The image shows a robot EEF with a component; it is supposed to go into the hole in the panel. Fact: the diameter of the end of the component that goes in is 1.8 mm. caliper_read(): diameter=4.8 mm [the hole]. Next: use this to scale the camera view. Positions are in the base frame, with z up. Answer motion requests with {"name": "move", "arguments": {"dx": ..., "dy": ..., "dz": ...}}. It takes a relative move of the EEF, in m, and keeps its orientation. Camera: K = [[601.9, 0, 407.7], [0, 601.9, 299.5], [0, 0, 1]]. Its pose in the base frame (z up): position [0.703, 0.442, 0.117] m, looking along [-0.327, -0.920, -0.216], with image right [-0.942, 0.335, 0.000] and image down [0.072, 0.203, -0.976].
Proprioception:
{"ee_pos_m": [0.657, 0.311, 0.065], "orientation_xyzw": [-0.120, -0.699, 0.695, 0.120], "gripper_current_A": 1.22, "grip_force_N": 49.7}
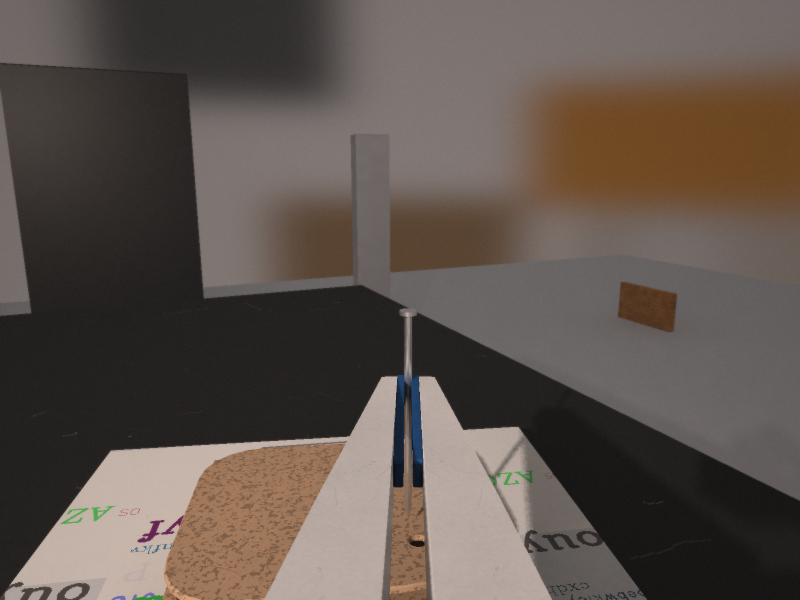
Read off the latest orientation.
[-0.120, -0.699, 0.695, 0.120]
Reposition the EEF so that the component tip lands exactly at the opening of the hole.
{"name": "move", "arguments": {"dx": 0.000, "dy": 0.007, "dz": -0.002}}
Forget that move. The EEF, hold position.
{"name": "move", "arguments": {"dx": 0.000, "dy": 0.000, "dz": 0.000}}
